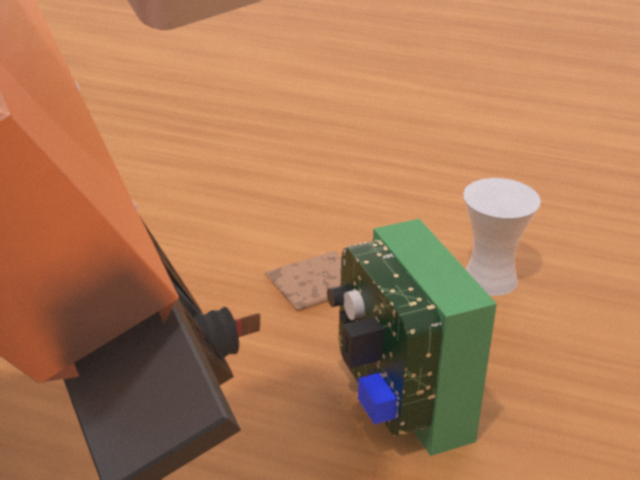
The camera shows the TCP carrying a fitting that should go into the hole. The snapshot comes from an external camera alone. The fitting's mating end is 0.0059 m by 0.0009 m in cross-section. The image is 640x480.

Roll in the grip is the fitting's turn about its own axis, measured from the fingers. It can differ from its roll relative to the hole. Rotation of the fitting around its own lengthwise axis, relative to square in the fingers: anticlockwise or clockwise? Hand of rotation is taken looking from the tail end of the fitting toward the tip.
Anticlockwise
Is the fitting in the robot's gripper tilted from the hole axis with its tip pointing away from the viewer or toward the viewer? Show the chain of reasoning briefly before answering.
Tip at (259, 321)
10 mm back along its center line: (222, 332)
If it were straight, that would be at (220, 331)
The difference has a component of 0.7 px toward the viewer
At about 0.89 px/mm, that's 0.7 / 0.89 = 0.8 mm
Its tail end leans asin(0.8 / 10) = 5° that way, so its tip points away from the viewer
Answer: Away
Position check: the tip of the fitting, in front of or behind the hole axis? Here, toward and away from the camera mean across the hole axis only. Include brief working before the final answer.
Tip at (259, 321), hole at (346, 346)
Gap along the axis ≈ 21.7 mm
Pushed straight in, it lands at (340, 302)
Its miss has a component of 4.7 px toward the viewer
Scale that way ≈ 1.3 px/mm
Offset = 4.7 / 1.3 = 3.6 mm
Answer: In front
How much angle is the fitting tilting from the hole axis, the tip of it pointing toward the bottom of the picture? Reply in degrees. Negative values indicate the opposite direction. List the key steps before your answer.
Tip at (259, 321)
10 mm back along its center line: (222, 332)
If it were straight, that would be at (220, 331)
The difference has a component of 2.0 px toward the bottom of the picture
At about 4.13 px/mm, that's 2.0 / 4.13 = 0.5 mm
Its tail end leans asin(0.5 / 10) = 3° that way, so its tip points toward the top of the picture
Answer: -3
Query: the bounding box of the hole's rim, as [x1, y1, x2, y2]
[344, 335, 348, 358]
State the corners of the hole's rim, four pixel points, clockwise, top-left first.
(345, 335), (348, 338), (347, 358), (344, 354)
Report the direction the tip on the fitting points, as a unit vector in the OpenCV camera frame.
[0.88, -0.23, 0.41]
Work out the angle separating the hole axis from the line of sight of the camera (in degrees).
71°
